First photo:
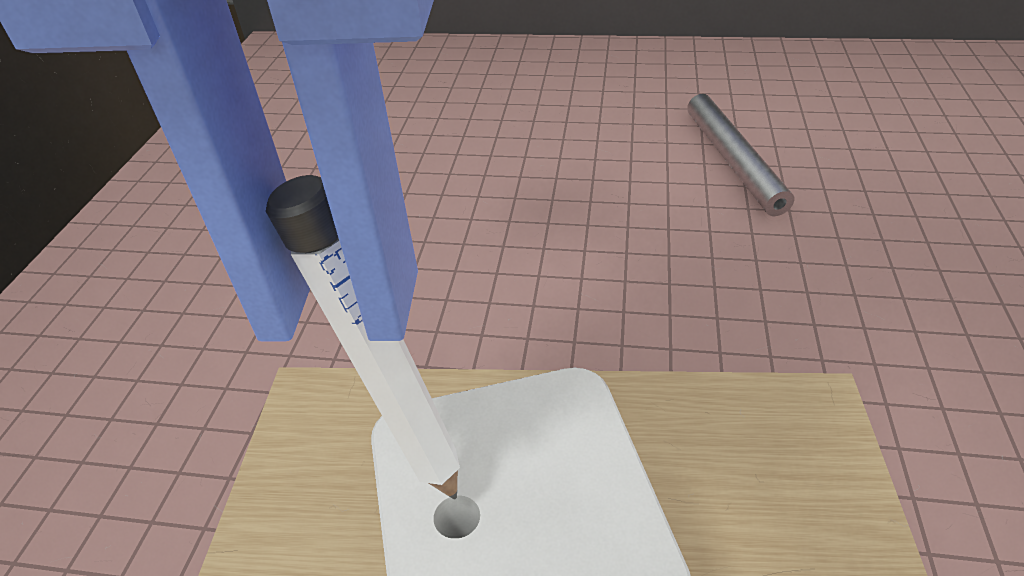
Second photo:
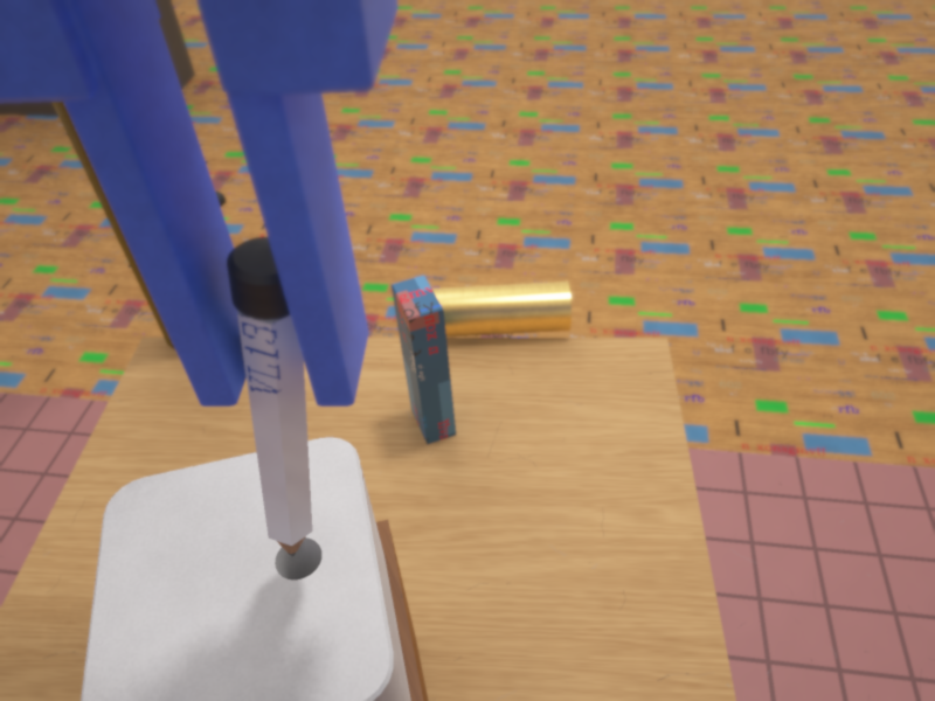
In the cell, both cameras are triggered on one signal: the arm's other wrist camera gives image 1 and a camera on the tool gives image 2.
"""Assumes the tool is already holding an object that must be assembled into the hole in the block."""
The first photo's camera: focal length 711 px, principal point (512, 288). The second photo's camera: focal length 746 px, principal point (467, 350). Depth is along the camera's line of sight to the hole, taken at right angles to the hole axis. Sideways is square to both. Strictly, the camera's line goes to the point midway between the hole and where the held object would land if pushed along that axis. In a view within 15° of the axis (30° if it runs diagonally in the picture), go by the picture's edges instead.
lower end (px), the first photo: (454, 497)
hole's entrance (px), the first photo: (456, 516)
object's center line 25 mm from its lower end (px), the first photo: (421, 433)
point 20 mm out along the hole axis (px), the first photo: (447, 469)
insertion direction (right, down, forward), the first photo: [0.05, 0.73, 0.68]
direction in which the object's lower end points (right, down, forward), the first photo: [0.23, 0.73, 0.65]
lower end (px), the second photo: (292, 554)
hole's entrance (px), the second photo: (298, 558)
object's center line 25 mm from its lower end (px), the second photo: (286, 494)
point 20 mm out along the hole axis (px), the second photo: (278, 511)
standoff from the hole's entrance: 5 mm
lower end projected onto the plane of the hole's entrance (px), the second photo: (297, 565)
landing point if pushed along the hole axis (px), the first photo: (457, 509)
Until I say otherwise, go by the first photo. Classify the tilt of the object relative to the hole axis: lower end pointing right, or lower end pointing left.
right
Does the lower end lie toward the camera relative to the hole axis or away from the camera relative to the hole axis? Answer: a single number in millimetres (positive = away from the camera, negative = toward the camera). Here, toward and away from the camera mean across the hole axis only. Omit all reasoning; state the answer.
2
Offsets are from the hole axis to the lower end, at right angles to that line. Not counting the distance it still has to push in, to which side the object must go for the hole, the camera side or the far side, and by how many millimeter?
To the camera side, 2 mm.
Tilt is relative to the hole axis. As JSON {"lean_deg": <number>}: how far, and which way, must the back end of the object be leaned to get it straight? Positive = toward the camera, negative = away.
{"lean_deg": 3.7}
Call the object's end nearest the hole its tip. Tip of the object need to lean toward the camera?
No
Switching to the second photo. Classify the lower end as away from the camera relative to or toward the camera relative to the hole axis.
toward
